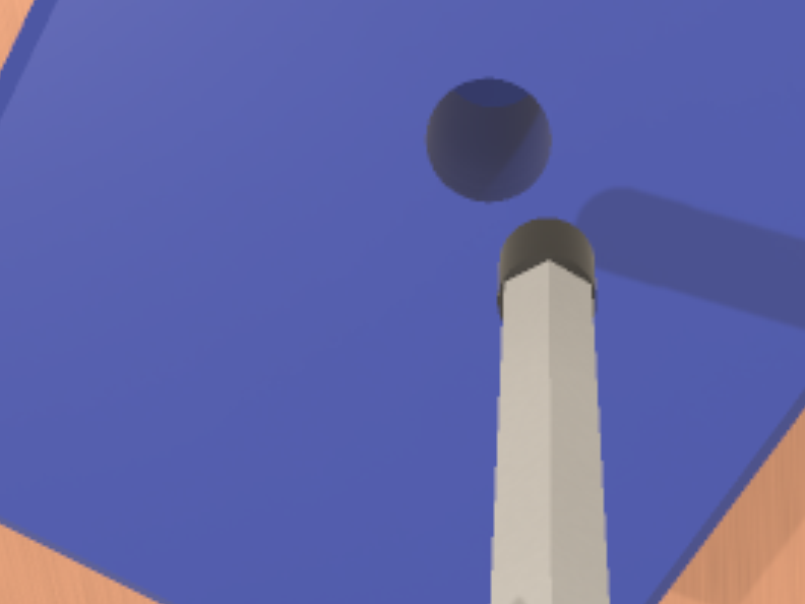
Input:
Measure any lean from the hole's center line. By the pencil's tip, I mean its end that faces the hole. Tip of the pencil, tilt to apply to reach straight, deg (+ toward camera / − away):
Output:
-2°

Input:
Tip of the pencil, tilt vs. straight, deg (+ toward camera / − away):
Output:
2°

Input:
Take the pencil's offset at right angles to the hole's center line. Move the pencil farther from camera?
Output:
No

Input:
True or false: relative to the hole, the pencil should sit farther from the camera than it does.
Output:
False

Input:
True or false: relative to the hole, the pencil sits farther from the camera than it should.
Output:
True

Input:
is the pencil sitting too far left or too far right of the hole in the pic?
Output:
too far right

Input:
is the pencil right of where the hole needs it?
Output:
yes

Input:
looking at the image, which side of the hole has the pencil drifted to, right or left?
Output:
right
